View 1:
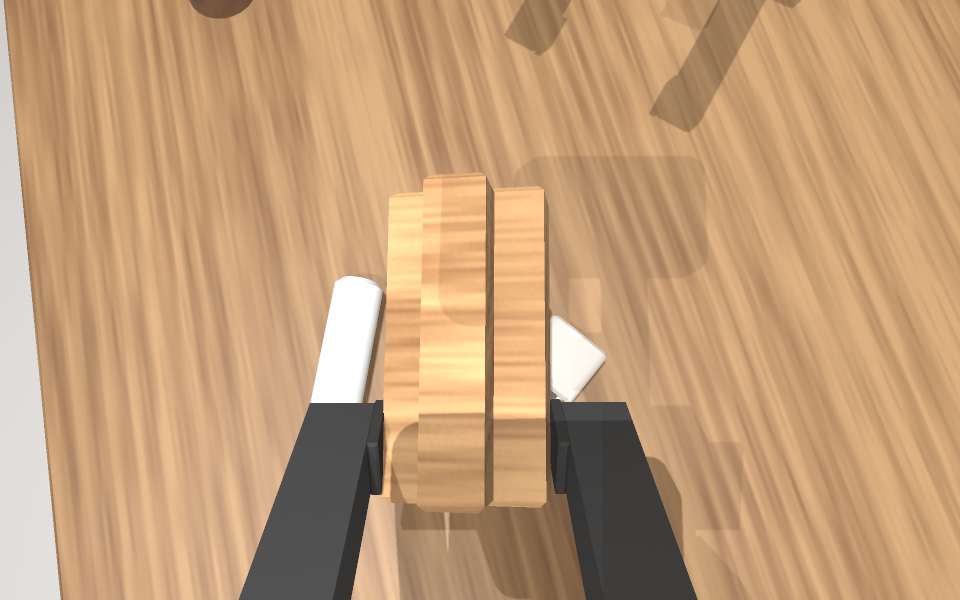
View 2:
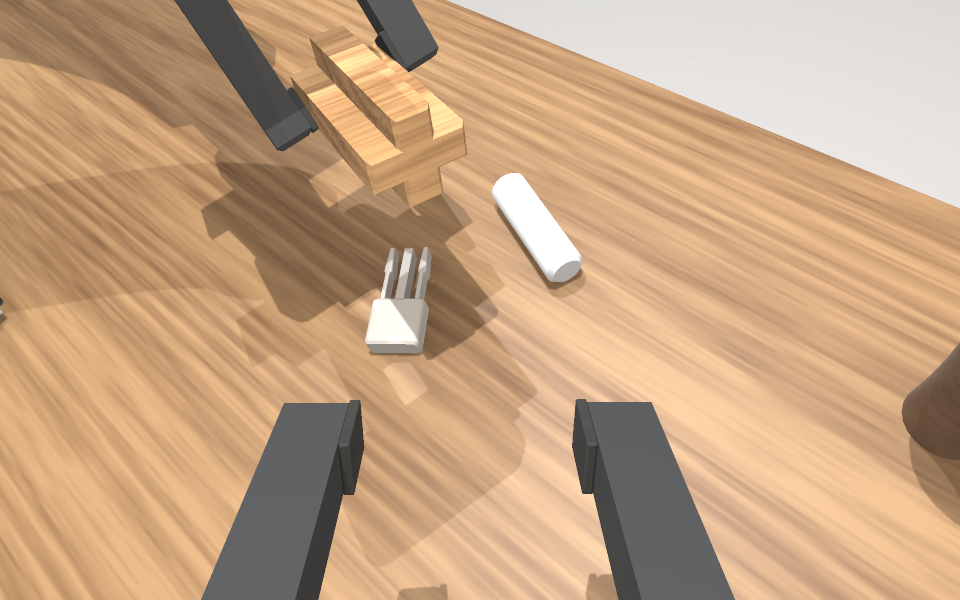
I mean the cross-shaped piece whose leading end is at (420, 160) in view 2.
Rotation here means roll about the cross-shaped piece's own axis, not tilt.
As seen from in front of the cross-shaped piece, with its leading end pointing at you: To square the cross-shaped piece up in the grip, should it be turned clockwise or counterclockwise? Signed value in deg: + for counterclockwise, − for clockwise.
+11

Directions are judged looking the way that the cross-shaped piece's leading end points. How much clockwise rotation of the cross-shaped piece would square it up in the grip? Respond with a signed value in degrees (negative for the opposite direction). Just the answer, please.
+11

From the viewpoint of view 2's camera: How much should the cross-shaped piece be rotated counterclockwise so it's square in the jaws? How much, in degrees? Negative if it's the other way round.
+11

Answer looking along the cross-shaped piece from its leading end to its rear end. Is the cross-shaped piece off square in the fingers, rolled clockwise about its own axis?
Yes

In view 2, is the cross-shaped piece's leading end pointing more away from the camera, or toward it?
Toward
